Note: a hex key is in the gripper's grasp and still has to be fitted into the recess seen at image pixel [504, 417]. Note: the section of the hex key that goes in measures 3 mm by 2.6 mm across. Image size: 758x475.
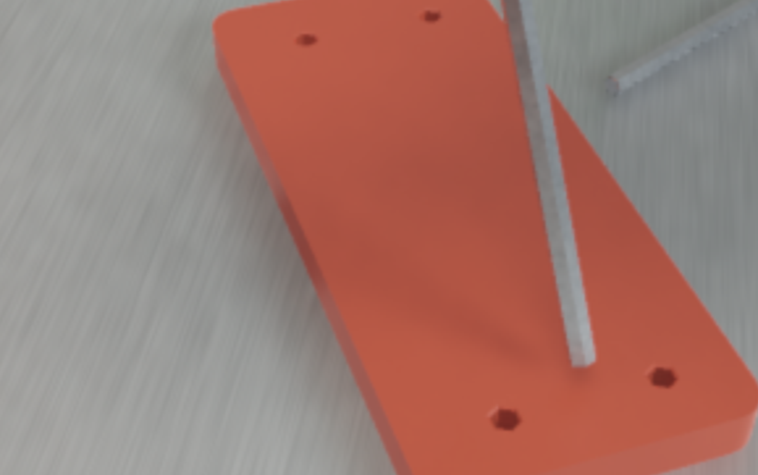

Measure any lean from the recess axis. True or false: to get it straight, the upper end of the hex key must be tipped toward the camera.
True
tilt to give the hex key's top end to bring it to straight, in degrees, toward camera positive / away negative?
+19.0°
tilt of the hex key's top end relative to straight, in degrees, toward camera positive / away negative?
-19.0°
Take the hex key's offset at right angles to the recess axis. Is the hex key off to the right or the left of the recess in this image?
The right
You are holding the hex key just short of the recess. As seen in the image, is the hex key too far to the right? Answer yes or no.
Yes
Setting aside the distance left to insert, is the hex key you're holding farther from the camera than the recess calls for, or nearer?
Farther
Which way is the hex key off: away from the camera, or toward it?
away
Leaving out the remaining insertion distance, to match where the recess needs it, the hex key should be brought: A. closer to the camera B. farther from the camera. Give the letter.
A
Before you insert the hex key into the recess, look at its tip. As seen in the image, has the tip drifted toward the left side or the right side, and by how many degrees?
The right side, 16.2 degrees
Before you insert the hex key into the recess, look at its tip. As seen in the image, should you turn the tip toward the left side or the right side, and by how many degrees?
The left side, 16.2 degrees
